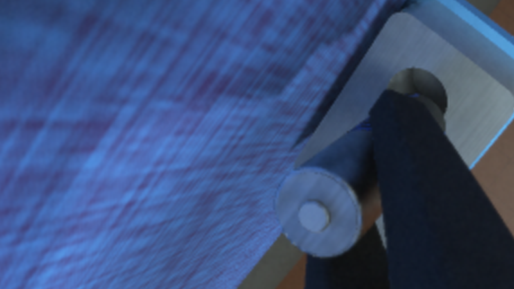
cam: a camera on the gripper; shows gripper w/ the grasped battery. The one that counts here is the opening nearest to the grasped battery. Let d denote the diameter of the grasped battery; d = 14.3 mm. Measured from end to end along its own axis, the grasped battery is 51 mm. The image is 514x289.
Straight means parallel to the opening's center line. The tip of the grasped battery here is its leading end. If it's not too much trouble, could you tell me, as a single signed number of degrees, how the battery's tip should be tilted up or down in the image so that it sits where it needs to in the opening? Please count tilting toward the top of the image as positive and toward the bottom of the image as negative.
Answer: +4°

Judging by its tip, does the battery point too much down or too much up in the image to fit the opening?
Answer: down

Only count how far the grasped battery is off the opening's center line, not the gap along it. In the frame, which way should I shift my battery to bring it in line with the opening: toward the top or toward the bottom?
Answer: top

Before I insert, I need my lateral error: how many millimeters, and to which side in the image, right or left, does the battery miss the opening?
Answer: 3.2 mm, right

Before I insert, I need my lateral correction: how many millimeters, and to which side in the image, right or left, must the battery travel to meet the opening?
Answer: 3.2 mm, left
